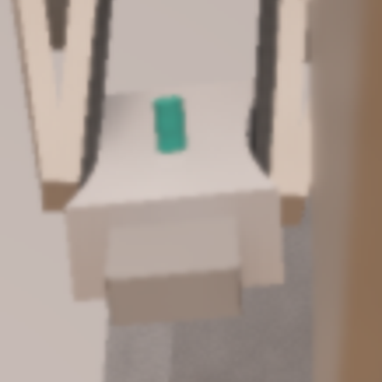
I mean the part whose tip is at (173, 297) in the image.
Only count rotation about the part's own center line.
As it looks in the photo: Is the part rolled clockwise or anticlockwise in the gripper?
anticlockwise

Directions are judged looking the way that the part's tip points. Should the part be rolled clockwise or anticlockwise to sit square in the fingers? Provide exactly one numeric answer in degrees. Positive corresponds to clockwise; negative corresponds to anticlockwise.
-9
